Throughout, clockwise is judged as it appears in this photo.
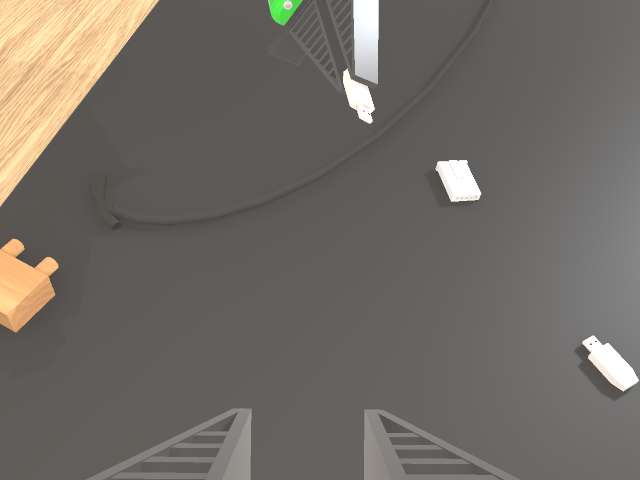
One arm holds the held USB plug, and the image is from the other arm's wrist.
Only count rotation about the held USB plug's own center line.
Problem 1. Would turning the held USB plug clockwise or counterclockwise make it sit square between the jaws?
counterclockwise
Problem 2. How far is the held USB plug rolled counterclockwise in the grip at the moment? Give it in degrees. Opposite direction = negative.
-8
